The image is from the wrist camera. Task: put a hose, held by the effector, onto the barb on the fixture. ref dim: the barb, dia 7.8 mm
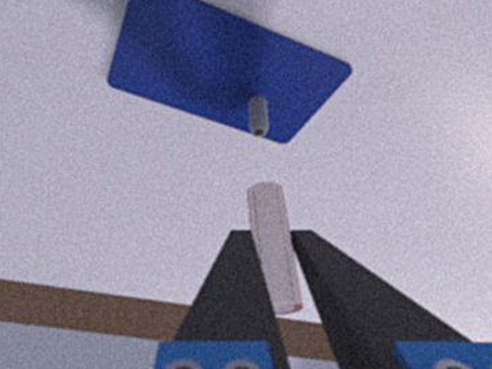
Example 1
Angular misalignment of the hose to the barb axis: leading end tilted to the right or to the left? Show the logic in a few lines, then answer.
Leading end at (264, 190)
30 mm back along its center line: (276, 278)
If it were straight, that would be at (269, 277)
The difference has a component of 7.1 px to the right
At about 3.41 px/mm, that's 7.1 / 3.41 = 2.1 mm
Its back end leans asin(2.1 / 30) = 4° that way, so its leading end points to the left
Answer: left
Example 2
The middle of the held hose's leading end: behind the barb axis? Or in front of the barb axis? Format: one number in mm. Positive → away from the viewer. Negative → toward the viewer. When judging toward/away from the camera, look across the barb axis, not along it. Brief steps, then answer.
Leading end at (264, 190), barb at (258, 132)
Gap along the axis ≈ 23.3 mm
Pushed straight on, it lands at (262, 140)
Its miss has a component of 8.8 px away from the viewer
Scale that way ≈ 1.7 px/mm
Offset = 8.8 / 1.7 = 5.2 mm
Answer: 5.2
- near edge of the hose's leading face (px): (264, 181)
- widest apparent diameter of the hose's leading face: 36 px
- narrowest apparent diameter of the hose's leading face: 18 px
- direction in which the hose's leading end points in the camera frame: [-0.02, -0.75, 0.66]
